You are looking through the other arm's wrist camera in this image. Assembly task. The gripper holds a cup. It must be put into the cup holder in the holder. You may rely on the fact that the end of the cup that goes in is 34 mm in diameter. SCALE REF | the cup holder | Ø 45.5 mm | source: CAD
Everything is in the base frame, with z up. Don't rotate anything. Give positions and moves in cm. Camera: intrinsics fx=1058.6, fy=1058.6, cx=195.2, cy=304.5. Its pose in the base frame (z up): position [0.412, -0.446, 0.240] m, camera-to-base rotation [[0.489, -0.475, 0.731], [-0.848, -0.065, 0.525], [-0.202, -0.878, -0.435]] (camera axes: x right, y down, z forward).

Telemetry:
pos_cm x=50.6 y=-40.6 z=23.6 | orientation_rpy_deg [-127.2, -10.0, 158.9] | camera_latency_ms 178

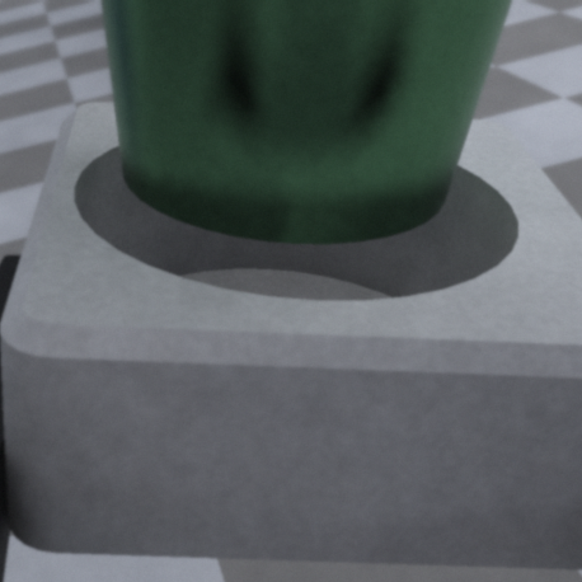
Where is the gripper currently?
x=50.6 y=-40.6 z=23.6
